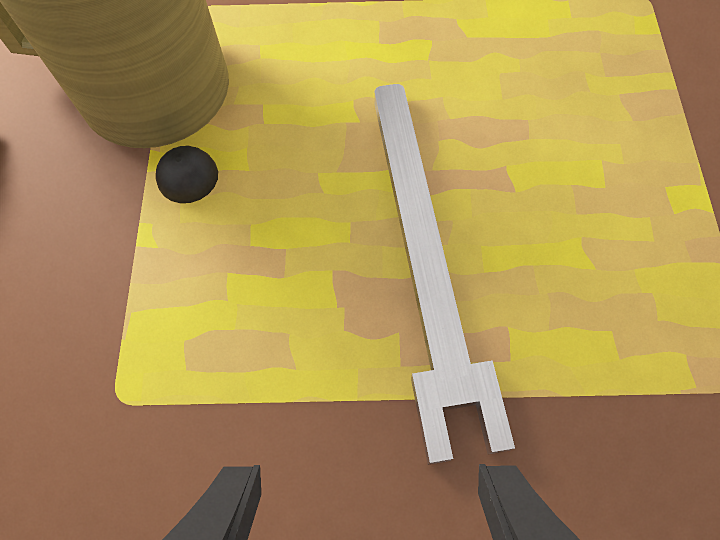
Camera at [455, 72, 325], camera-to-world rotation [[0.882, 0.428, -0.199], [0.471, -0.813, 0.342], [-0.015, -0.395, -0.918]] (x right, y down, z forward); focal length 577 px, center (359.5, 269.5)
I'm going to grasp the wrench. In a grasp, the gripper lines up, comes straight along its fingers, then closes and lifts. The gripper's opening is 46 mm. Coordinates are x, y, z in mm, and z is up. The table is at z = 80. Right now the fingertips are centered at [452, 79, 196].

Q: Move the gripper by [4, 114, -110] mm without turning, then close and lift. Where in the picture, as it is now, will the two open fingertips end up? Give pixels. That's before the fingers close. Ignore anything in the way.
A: [444, 263] and [545, 262]

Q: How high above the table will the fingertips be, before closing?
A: 5 mm

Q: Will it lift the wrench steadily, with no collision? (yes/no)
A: no

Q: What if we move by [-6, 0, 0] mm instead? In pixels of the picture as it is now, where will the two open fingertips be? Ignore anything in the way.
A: [239, 466] and [454, 465]

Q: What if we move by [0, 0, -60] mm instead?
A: [294, 491] and [444, 490]
